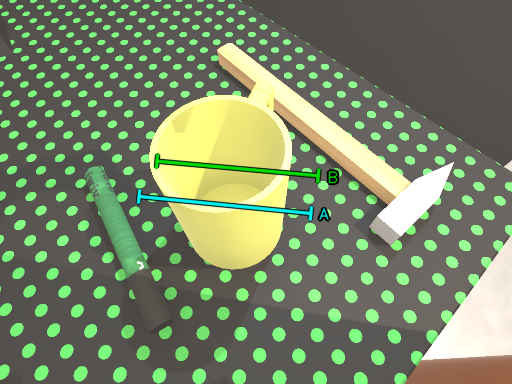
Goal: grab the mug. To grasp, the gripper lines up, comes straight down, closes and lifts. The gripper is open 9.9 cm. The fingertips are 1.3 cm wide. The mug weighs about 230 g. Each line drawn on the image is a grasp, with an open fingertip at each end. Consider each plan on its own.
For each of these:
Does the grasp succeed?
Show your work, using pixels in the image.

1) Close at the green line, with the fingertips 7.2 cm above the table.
Open fingertips: (157, 161) and (318, 175)
Way in: clear.
The fingers overlap it by 2.9 cm from their tips.
Width at the pads: 7.4 cm
Once gripped, the pads press on it head-on.
Weight: about 230 g
Center of mass: (233, 189), 0.0 cm horizontally from the middle of where it's gripped
The pads can hold that.
Answer: Yes.

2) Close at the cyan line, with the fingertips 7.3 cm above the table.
Open fingertips: (139, 196) and (310, 213)
Way in: clear.
The fingers overlap it by 2.8 cm from their tips.
Width at the pads: 6.8 cm
Once gripped, the pads press on it about 20° from head-on.
Weight: about 230 g
Center of mass: (233, 189), 2.6 cm horizontally from the middle of where it's gripped
The pads can hold that.
Answer: Yes.
